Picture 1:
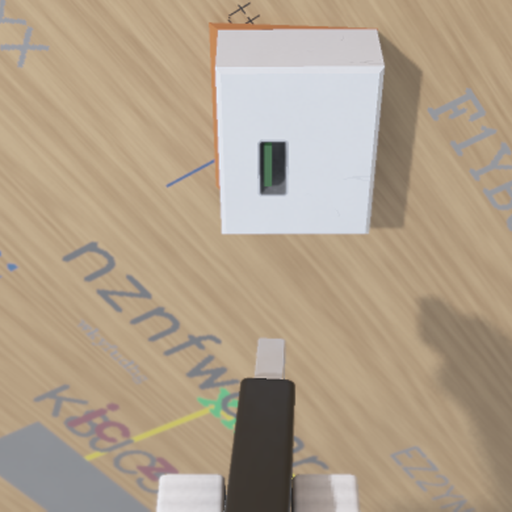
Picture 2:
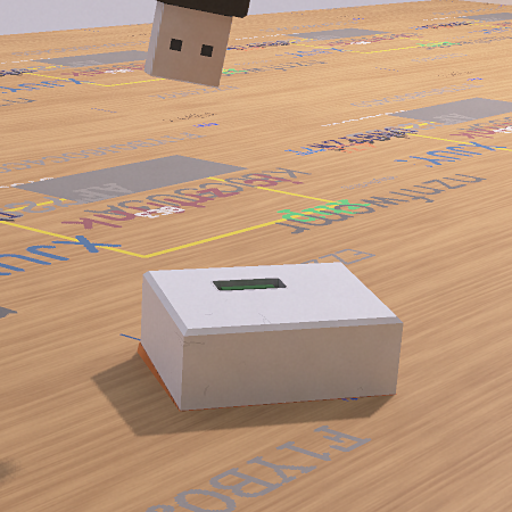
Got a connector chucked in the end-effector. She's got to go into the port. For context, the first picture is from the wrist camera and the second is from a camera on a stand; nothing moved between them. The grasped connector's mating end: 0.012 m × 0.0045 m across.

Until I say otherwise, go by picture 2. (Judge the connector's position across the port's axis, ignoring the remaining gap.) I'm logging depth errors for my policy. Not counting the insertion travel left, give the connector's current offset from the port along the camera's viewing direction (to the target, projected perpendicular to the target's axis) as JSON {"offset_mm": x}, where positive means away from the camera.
{"offset_mm": -3.4}

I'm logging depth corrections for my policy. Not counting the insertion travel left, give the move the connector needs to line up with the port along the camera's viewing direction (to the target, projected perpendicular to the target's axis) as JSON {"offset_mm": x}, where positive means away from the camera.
{"offset_mm": 3.4}

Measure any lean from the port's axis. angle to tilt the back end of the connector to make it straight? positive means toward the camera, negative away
+6°

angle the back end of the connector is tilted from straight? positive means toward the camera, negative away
-6°

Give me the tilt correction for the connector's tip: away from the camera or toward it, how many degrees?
Away from the camera, 6°

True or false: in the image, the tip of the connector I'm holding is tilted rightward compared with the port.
False

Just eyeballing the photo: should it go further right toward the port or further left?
It should go further right.

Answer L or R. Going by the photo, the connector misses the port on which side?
L
